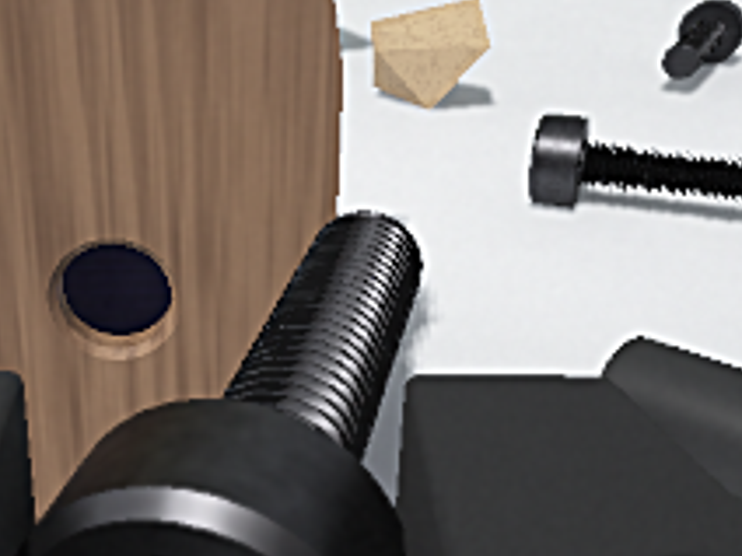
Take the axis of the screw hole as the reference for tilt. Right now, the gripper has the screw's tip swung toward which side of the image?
Right
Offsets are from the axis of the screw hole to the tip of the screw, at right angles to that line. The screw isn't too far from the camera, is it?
No, it isn't.
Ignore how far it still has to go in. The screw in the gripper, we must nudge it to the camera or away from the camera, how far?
Away from the camera, 6 mm.
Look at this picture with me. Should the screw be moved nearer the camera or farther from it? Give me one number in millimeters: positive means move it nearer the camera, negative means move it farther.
-6 mm
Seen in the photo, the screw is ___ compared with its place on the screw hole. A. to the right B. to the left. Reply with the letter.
A
